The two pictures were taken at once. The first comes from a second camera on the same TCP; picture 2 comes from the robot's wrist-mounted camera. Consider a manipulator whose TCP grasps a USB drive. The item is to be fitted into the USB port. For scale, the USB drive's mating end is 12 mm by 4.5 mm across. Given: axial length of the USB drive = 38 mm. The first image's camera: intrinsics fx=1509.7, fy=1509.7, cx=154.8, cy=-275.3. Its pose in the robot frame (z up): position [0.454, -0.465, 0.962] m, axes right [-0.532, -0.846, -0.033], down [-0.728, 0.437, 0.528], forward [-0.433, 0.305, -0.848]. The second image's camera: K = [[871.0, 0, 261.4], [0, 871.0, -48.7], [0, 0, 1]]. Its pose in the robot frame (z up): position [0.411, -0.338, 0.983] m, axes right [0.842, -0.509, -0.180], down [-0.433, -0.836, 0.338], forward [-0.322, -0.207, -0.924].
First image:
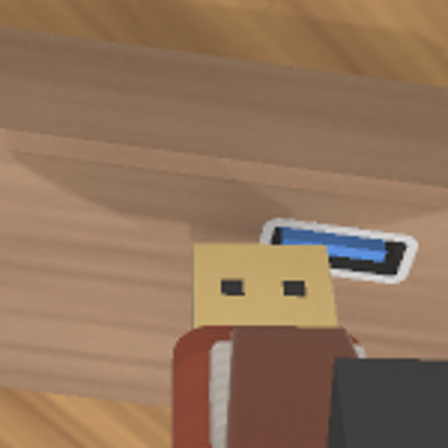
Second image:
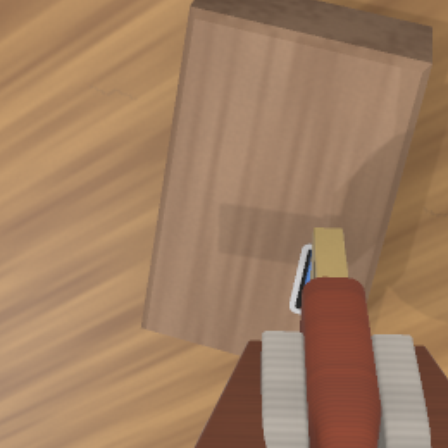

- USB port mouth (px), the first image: [336, 251]
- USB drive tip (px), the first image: [258, 262]
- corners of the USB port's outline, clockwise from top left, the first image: [275, 225], [408, 242], [396, 276], [264, 259]
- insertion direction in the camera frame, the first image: [0.03, -0.53, 0.85]
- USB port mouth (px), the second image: [315, 282]
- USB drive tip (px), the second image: [325, 258]
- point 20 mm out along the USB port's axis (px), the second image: [298, 381]
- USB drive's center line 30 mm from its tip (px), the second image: [341, 428]
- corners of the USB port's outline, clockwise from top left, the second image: [308, 248], [338, 256], [323, 315], [294, 307]
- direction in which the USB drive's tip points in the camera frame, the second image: [0.01, -0.37, 0.93]
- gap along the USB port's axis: 3 mm
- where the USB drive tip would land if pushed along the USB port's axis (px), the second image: [327, 246]
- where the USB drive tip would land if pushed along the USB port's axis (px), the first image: [257, 237]
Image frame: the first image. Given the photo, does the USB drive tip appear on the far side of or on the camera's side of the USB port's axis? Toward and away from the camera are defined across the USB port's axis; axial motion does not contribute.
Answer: camera's side
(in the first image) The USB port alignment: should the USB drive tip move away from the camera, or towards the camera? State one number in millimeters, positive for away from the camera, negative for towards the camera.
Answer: 2
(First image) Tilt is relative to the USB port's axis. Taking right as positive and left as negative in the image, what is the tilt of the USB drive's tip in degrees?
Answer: -2°
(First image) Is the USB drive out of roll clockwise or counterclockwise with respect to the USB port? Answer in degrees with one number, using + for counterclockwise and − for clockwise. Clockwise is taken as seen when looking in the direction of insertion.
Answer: 8
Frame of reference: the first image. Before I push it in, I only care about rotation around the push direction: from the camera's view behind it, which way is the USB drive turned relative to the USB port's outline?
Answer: Counterclockwise
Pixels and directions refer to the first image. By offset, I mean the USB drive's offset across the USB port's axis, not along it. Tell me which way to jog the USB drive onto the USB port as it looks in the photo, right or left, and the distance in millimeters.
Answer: Right, 7 millimeters
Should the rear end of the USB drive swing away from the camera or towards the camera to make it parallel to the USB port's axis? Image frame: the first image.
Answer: away
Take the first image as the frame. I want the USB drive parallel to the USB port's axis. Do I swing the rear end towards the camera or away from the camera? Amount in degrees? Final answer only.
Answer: away, 10°
